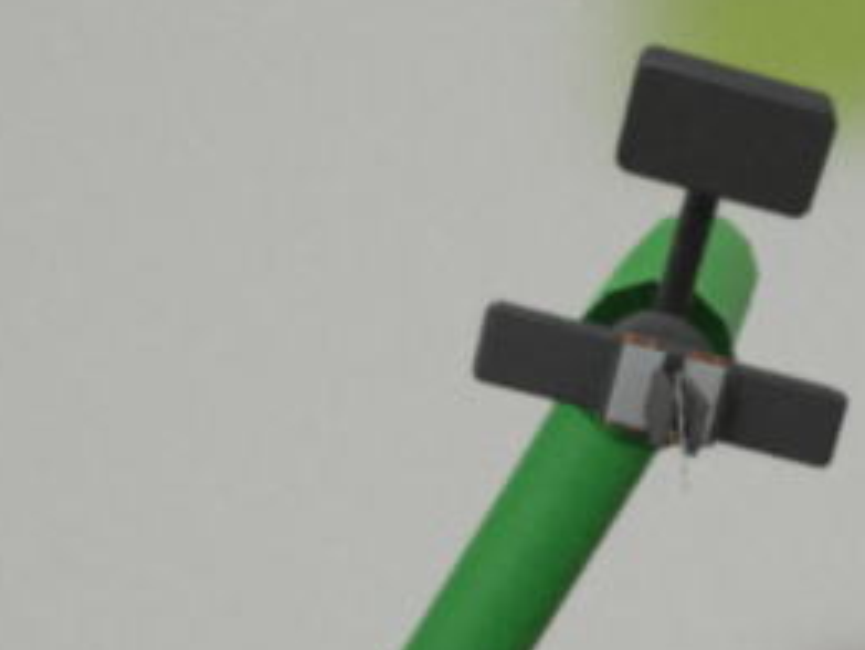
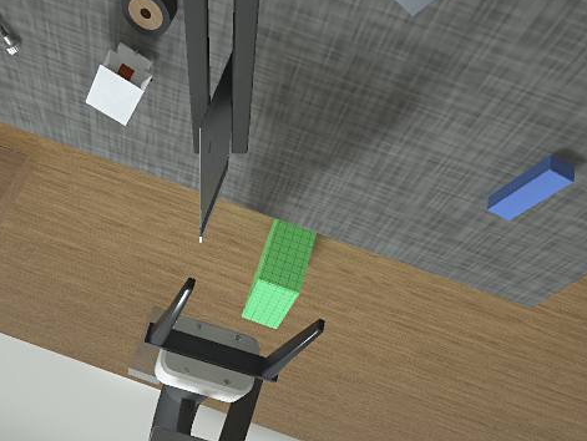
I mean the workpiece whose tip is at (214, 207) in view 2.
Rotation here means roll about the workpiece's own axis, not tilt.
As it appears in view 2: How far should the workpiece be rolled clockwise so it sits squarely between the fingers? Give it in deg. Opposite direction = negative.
-19
